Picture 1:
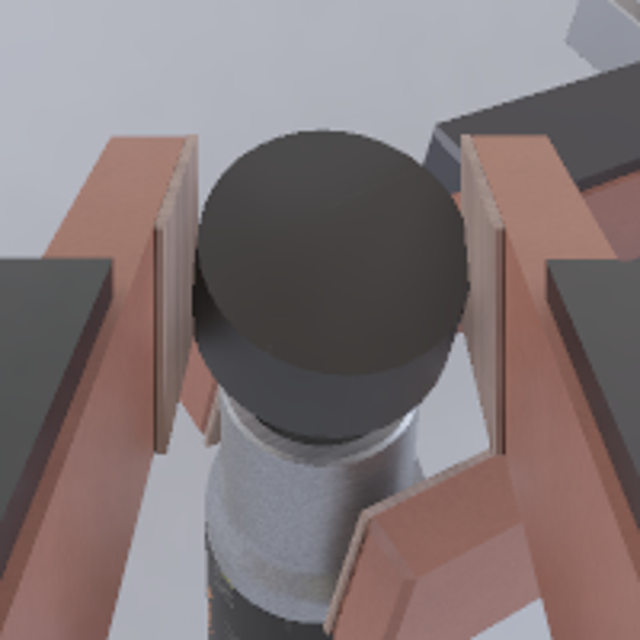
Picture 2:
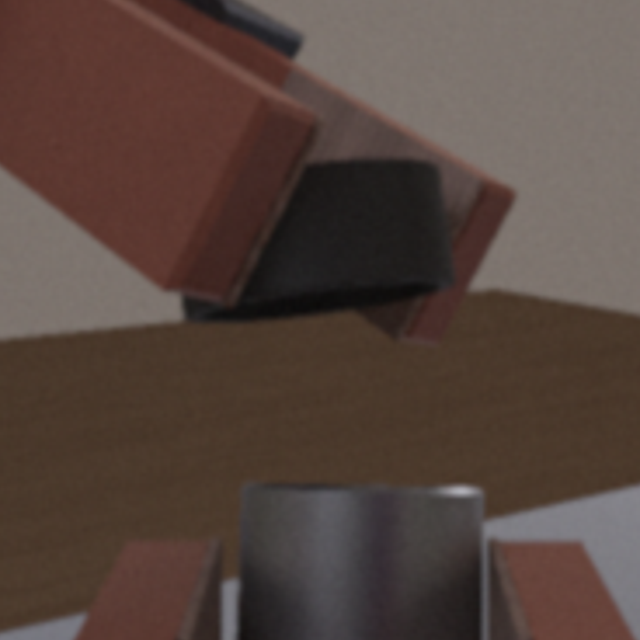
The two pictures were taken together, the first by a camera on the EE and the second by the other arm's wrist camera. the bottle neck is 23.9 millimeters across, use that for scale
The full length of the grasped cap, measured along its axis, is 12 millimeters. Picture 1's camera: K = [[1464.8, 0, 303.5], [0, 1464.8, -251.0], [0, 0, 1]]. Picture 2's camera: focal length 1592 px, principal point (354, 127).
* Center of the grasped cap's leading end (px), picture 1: (322, 309)
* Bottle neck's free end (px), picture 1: (320, 370)
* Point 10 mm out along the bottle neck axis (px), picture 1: (322, 313)
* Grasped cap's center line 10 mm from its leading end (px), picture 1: (333, 255)
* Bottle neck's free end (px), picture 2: (363, 485)
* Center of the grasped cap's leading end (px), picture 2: (320, 303)
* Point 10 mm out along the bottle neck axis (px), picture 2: (365, 383)
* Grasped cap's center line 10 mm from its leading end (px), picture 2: (308, 208)
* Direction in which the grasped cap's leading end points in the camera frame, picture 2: [0.13, 0.97, -0.20]
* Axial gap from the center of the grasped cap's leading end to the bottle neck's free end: 0.0183 m
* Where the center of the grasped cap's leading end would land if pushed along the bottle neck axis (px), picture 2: (314, 484)
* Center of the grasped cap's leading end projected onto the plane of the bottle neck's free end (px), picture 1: (318, 416)

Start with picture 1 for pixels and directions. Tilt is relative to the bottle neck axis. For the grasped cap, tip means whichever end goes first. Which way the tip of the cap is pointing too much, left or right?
It points too much to the left.

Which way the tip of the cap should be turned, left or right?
It should be turned to the right.

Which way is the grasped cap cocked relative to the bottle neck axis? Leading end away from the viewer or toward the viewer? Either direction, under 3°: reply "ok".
Away

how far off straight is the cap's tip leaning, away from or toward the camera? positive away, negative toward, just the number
+7°

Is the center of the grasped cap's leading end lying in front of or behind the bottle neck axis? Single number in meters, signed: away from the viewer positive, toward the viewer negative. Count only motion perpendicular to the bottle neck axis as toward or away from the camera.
-0.0061

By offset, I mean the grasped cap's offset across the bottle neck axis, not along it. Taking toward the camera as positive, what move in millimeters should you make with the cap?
-6.1 mm

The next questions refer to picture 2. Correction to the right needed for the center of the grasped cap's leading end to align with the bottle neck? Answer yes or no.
Yes
